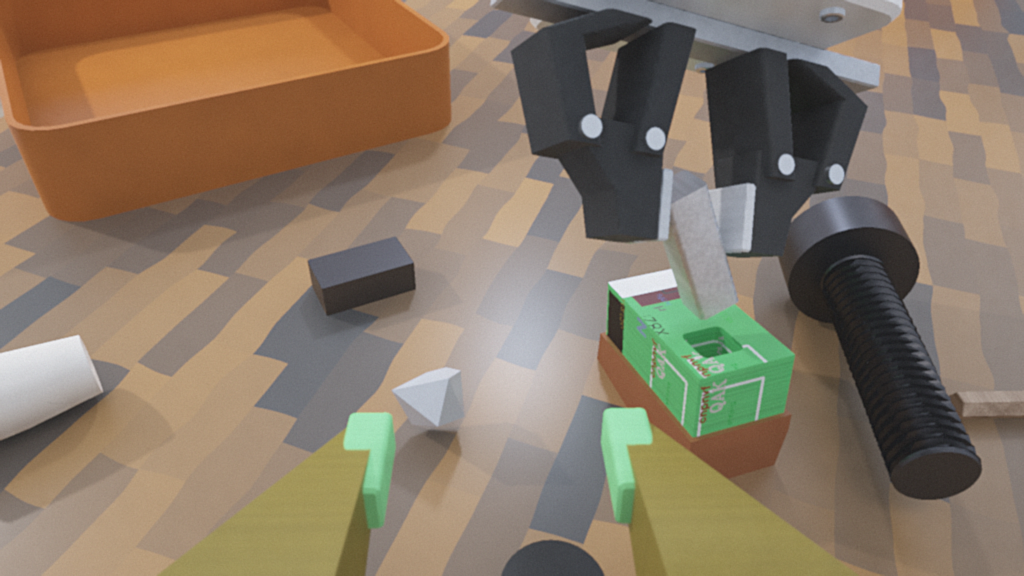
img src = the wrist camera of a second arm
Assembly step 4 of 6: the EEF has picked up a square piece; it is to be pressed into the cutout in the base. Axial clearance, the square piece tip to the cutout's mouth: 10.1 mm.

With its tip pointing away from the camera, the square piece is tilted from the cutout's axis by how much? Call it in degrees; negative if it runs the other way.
10
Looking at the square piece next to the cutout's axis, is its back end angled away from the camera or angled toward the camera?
toward
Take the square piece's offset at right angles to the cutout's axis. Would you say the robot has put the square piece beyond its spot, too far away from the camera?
Yes
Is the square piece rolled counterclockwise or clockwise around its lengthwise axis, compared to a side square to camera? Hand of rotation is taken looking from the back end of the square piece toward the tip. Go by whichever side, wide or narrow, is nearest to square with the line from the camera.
counterclockwise
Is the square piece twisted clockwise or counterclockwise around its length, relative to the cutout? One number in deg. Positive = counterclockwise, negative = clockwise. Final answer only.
-1
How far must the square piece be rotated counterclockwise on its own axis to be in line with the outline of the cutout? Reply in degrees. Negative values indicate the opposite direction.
1
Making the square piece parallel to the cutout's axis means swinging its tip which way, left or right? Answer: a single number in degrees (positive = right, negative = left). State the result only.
-18
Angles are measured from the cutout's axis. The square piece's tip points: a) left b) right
b
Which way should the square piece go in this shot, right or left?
It should go right.
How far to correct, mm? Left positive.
-2 mm
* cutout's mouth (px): [712, 341]
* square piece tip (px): [709, 301]
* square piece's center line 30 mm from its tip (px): [679, 198]
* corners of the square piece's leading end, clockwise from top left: [680, 301], [717, 281], [740, 300], [702, 321]
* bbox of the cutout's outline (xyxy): [679, 325, 745, 359]
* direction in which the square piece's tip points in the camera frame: [0.37, 0.76, 0.53]
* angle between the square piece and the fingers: 44 degrees
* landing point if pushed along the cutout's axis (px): [705, 335]
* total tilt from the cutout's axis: 20 degrees
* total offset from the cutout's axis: 3 mm
